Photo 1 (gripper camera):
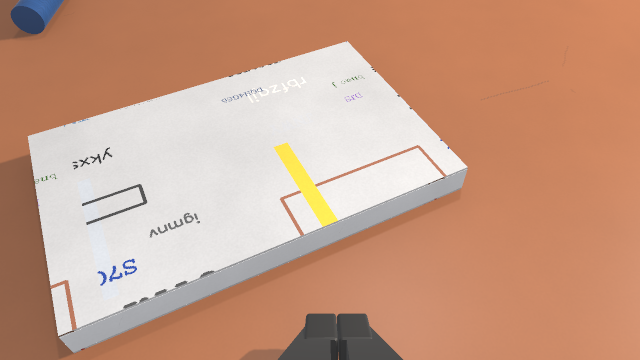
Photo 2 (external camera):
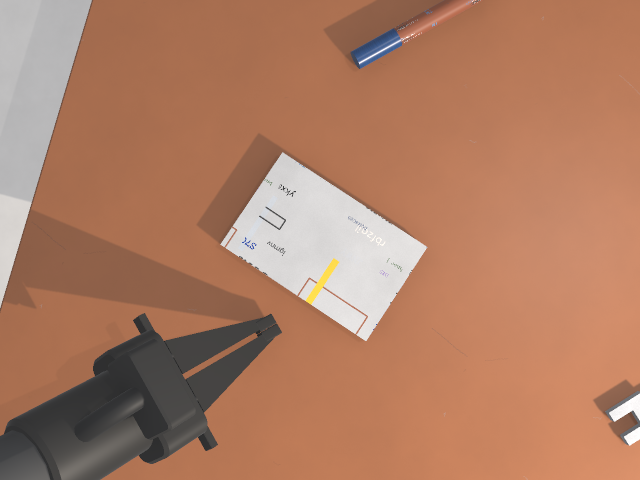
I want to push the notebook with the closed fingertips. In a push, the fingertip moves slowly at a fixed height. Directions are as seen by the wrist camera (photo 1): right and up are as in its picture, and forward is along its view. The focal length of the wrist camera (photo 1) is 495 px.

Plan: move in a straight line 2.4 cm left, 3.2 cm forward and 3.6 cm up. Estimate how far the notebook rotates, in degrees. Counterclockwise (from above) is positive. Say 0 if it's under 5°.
0

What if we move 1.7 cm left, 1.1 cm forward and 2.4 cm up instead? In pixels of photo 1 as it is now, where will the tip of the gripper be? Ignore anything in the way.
(280, 240)
